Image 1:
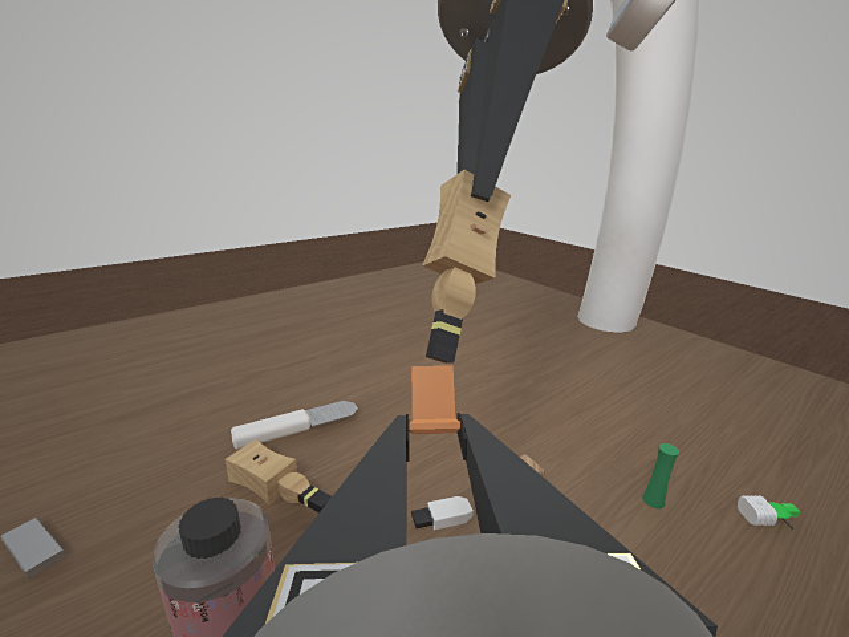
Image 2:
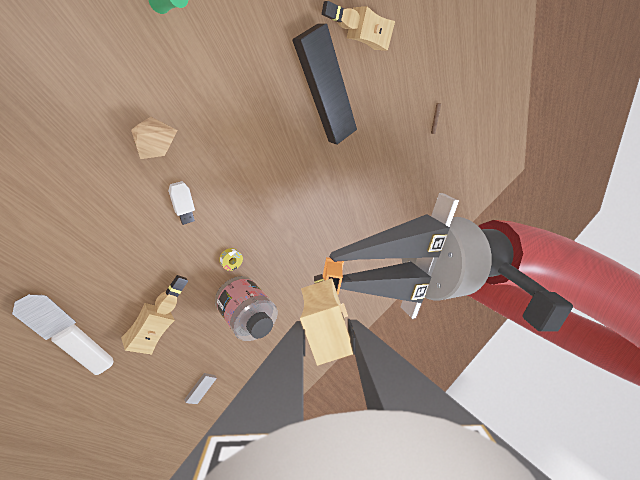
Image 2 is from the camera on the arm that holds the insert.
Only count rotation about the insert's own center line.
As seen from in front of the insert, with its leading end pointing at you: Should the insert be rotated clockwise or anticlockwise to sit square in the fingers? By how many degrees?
Anticlockwise, 18°
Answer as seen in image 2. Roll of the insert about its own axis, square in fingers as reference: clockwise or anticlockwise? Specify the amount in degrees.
Anticlockwise, 18°
